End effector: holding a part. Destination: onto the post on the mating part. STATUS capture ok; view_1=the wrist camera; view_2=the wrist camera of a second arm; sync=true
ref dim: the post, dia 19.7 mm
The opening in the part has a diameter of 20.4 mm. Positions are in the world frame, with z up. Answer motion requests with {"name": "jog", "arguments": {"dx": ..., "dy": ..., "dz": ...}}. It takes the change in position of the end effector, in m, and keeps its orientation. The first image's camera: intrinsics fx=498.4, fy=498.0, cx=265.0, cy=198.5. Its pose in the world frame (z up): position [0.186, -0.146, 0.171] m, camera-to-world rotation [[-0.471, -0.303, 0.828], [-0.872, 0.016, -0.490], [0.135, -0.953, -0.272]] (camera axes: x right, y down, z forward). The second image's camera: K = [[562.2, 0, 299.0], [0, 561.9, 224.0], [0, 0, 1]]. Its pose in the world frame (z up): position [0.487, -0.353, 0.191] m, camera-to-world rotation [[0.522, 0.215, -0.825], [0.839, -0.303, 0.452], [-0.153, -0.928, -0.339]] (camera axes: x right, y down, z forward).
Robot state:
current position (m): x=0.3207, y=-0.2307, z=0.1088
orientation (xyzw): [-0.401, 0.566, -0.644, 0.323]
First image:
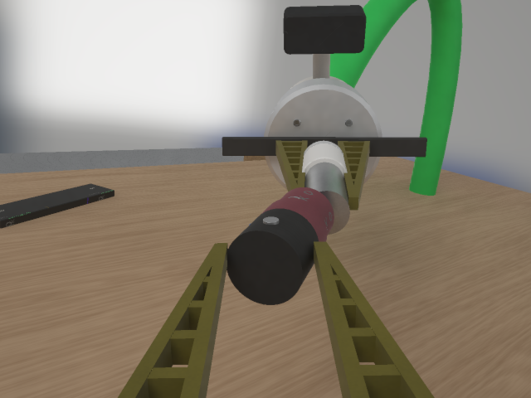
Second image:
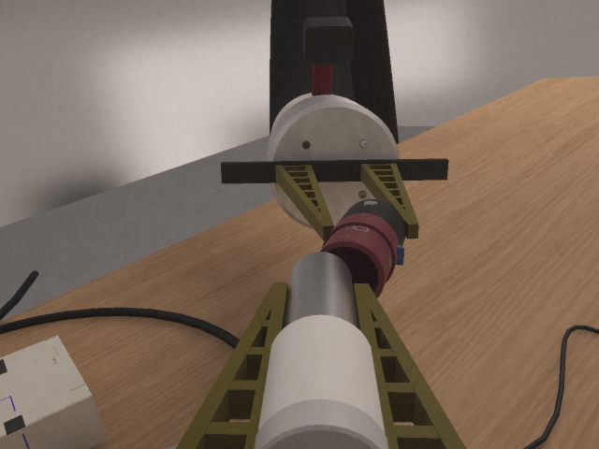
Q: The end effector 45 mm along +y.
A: {"name": "jog", "arguments": {"dx": 0.0000, "dy": 0.0450, "dz": 0.0000}}
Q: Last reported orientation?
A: [-0.401, 0.566, -0.644, 0.323]
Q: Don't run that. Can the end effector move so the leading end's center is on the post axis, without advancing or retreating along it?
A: {"name": "jog", "arguments": {"dx": -0.0047, "dy": -0.0071, "dz": 0.0010}}
